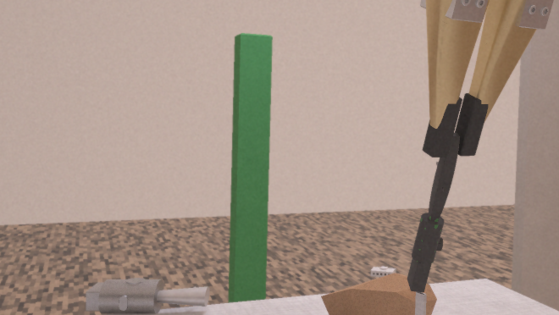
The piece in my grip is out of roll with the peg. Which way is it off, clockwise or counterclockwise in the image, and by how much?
Clockwise, by 31.7°.
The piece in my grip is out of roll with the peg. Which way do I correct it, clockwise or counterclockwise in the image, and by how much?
Counterclockwise, by 31.7°.
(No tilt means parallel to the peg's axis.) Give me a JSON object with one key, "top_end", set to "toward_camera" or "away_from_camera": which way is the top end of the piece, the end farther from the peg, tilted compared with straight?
{"top_end": "toward_camera"}
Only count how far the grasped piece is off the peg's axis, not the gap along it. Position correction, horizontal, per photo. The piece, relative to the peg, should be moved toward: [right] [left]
Right
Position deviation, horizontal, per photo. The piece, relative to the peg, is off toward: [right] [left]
Left
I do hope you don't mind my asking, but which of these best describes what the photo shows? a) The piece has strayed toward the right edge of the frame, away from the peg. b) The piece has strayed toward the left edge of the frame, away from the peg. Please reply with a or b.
b
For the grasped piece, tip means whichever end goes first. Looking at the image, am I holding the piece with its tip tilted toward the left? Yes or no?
Yes
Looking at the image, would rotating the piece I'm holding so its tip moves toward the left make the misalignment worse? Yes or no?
Yes
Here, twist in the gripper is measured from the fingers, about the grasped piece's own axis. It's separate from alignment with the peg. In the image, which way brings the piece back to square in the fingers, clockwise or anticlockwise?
anticlockwise
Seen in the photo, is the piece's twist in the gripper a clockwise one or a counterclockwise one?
It's a clockwise twist.
